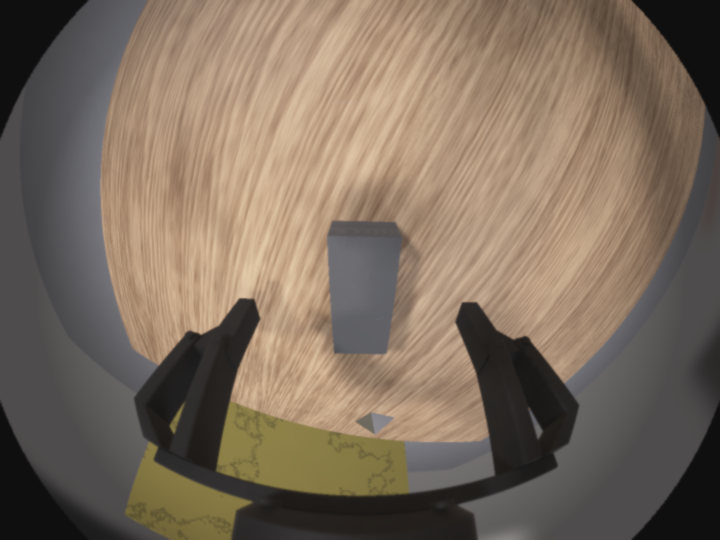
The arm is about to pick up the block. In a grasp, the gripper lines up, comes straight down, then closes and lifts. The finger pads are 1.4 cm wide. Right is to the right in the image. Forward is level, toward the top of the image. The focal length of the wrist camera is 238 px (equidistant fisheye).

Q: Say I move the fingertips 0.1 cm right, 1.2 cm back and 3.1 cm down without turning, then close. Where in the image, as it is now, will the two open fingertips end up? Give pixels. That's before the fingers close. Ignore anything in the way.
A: (279, 292) and (439, 294)

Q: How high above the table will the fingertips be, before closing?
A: 0.4 cm

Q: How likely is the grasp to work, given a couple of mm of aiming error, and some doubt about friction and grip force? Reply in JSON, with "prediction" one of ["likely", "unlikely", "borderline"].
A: {"prediction": "likely"}
